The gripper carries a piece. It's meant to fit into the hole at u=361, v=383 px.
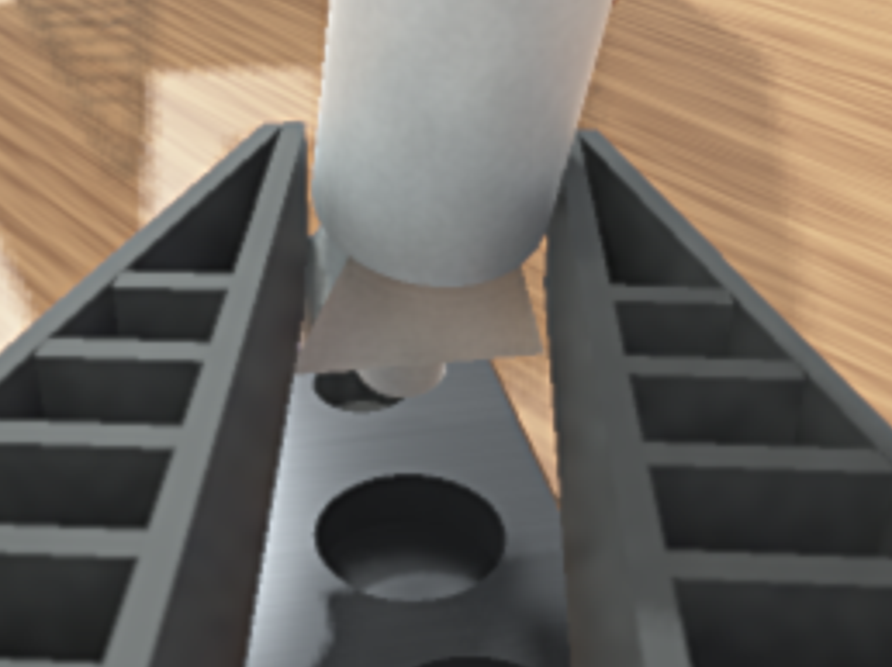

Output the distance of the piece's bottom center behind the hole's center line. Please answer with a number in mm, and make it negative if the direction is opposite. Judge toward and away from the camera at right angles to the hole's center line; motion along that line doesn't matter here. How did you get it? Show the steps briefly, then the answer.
Bottom at (399, 362), hole at (361, 383)
Gap along the axis ≈ 9.0 mm
Pushed straight in, it lands at (398, 441)
Its miss has a component of 57.0 px toward the viewer
Scale that way ≈ 5.97 px/mm
Offset = 57.0 / 5.97 = 9.5 mm
So: -9.5
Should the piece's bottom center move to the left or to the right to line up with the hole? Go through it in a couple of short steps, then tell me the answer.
Bottom at (399, 362), hole at (361, 383)
Gap along the axis ≈ 9.0 mm
Pushed straight in, it lands at (398, 441)
Its miss has a component of 37.2 px to the right
Scale that way ≈ 10.2 px/mm
Offset = 37.2 / 10.2 = 3.6 mm
So: left
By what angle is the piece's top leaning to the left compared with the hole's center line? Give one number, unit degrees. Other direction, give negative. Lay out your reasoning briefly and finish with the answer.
Bottom at (399, 362)
30 mm back along its center line: (446, 114)
If it were straight, that would be at (402, 53)
The difference has a component of 41.5 px to the right
At about 12.76 px/mm, that's 41.5 / 12.76 = 3.3 mm
Its top leans asin(3.3 / 30) = 6° that way, so its bottom points to the left
So: -6
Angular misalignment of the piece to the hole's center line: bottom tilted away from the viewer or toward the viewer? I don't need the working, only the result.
away
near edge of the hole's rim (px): (360, 412)
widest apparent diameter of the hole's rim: 97 px
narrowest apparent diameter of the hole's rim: 55 px
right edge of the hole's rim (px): (410, 384)
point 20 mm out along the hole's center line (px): (360, 207)
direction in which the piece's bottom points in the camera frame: [-0.10, 0.66, 0.74]
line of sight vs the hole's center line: 55°
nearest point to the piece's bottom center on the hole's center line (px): (361, 307)
